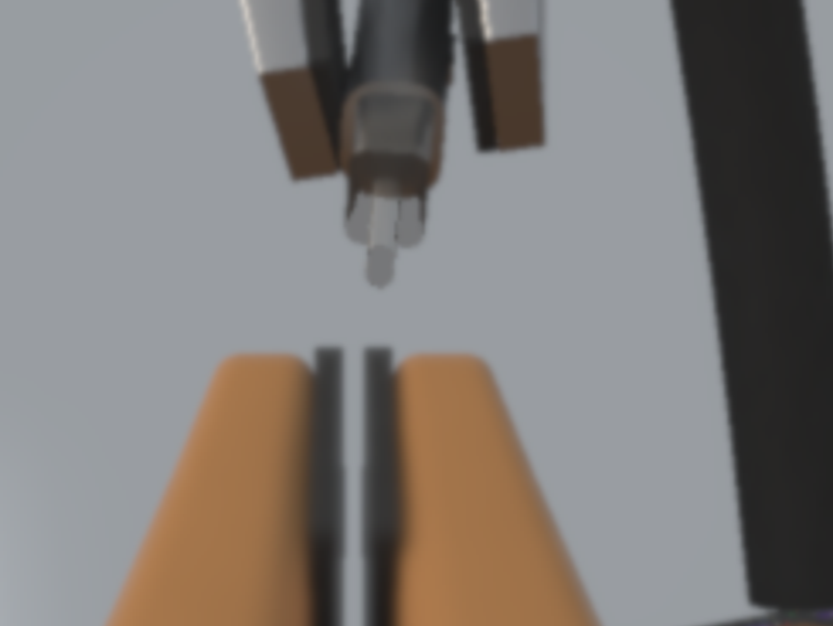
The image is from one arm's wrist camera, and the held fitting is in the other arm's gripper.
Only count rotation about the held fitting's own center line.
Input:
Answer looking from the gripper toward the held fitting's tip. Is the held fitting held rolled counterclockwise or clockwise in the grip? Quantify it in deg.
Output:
counterclockwise, 11°
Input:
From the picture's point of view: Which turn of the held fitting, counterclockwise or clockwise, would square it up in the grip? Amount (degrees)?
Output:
counterclockwise, 11°
